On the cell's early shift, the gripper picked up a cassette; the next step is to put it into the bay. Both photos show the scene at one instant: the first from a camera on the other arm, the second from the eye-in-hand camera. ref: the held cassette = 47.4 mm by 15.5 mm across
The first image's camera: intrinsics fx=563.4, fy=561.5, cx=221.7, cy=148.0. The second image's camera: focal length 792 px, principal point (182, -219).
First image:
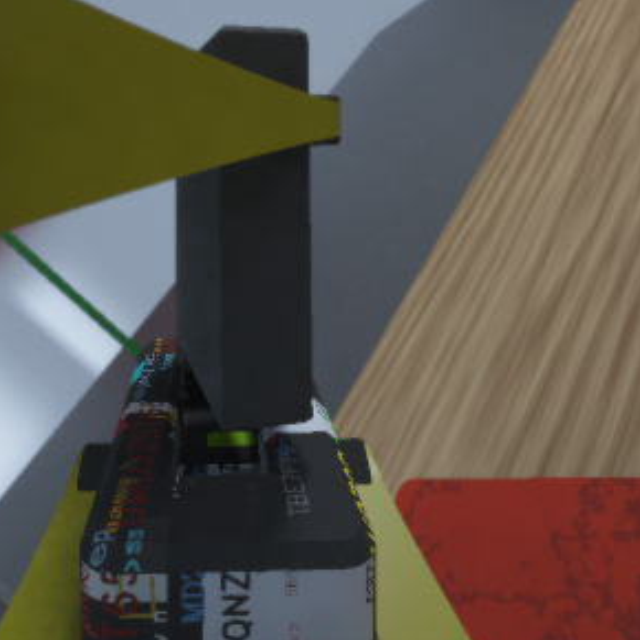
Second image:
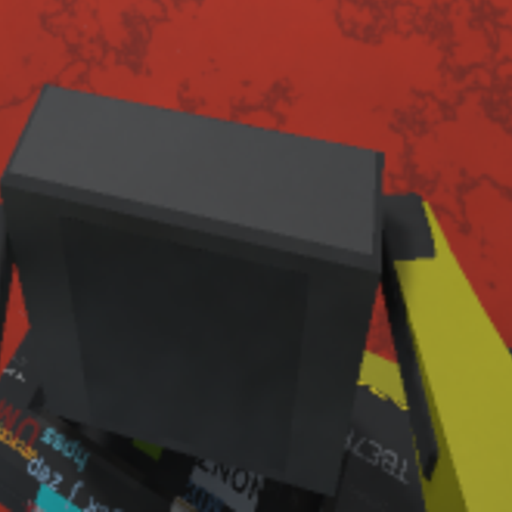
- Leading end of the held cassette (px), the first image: (232, 376)
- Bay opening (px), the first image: (218, 395)
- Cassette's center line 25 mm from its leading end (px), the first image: (230, 253)
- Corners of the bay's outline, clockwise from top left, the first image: (184, 349), (250, 347), (270, 466), (168, 469)
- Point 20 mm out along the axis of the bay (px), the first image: (217, 299)
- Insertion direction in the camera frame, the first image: [0.01, 1.00, 0.04]
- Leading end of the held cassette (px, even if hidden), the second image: (196, 401)
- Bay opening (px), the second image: (186, 428)
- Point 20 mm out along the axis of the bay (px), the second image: (192, 377)
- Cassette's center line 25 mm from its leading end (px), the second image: (195, 327)
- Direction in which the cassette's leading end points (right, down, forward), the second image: [0.01, 0.86, 0.51]
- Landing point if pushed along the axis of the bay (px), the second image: (195, 411)
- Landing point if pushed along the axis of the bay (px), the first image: (232, 395)
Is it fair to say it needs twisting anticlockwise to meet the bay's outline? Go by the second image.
No
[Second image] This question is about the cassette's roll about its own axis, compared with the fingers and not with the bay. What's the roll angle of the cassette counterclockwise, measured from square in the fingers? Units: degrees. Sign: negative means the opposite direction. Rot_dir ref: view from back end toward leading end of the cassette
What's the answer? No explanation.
-15
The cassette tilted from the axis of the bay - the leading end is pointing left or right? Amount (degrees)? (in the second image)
3° right
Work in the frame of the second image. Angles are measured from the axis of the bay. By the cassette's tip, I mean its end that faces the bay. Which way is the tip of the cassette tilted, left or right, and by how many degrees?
Right, 3 degrees
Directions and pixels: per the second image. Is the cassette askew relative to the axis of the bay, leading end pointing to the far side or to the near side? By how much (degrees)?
1° to the near side
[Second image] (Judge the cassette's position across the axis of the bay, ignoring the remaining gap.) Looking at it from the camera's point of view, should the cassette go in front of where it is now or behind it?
front
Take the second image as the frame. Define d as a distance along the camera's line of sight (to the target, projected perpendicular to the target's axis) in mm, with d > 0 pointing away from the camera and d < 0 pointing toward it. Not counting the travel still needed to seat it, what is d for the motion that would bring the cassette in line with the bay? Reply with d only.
-2.7
